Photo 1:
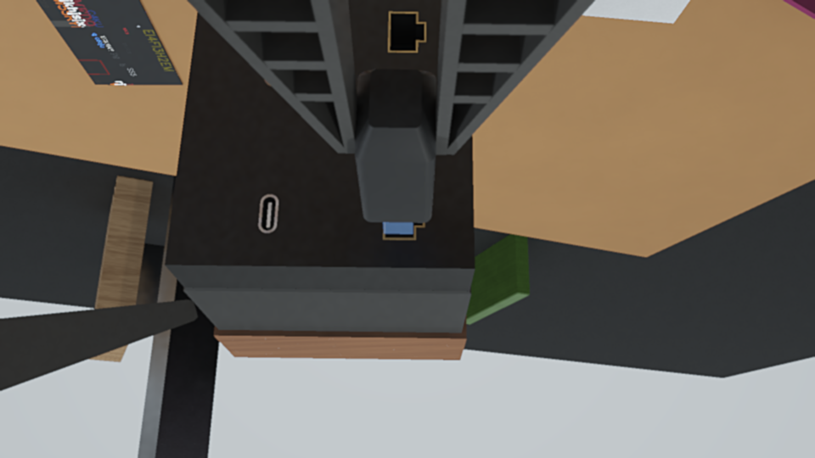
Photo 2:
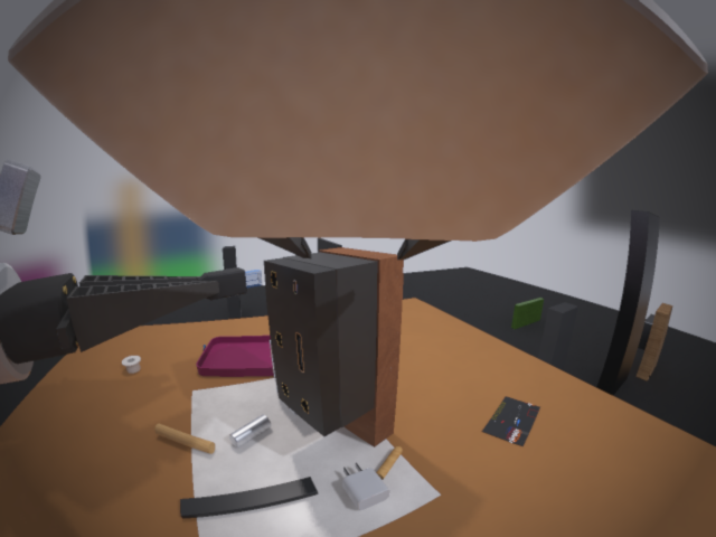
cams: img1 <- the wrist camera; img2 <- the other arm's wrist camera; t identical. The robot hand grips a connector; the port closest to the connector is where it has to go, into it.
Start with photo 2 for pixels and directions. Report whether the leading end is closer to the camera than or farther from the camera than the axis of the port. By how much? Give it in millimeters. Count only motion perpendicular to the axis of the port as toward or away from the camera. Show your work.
Photo 2: leading end at (260, 277), port at (274, 279)
Photo 1: leading end at (398, 210), port at (399, 215)
Let g be the gap along the axis, d the offset away from photo 2's camera, and s the offset downward in photo 2
s ≈ -3.9 mm
In photo 2 it looks 10.7 mm out along the axis: 0.89 g + 0.45 d = 10.7
In photo 1 it looks -0.2 mm across the axis (right is positive): 0.98 d - 0.2 s = -0.2
Solving: g = 12.5 mm, d = -1.0 mm
Answer: 1.0 mm closer

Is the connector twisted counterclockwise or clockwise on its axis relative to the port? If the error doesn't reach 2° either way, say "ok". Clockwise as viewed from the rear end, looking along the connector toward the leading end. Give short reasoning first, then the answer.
Across its leading end, its midline runs from (259, 269) to (260, 284)
Matched to the port, that would run from (259, 269) to (260, 284)
So it's rolled about 0°
Answer: ok

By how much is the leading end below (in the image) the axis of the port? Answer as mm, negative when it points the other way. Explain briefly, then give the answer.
Leading end at (260, 277), port at (274, 279)
Gap along the axis ≈ 12.4 mm
Pushed straight in, it lands at (273, 274)
Its miss has a component of 4.8 px up in the image
Scale that way ≈ 1.24 px/mm
Offset = 4.8 / 1.24 = 3.9 mm
Answer: -3.9
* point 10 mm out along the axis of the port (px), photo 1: (399, 198)
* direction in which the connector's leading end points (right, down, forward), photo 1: [0.00, 0.36, 0.93]
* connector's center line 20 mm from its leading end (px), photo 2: (237, 281)
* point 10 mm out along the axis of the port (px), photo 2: (263, 281)
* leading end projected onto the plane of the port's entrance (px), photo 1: (399, 230)
